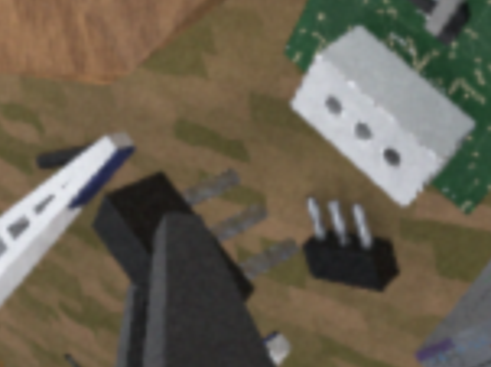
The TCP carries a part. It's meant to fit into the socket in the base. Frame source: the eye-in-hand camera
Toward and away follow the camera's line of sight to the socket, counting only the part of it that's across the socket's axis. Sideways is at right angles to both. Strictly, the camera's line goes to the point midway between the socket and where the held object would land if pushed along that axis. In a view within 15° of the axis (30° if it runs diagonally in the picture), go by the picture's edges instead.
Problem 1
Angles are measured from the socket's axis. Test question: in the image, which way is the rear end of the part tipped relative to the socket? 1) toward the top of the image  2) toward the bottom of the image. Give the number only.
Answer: 1

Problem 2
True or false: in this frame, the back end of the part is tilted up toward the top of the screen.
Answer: True

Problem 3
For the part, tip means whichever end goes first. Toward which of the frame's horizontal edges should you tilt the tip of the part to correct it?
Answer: Toward the top edge

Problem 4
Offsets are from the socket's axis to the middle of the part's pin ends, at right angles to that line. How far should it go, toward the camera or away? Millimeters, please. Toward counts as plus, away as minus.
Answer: -8.4 mm

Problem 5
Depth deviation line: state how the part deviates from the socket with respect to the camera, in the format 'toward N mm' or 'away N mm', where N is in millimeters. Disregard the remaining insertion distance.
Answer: toward 8.4 mm

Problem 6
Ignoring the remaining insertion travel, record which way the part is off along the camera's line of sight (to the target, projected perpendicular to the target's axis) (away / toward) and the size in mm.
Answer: Toward, 8.4 mm
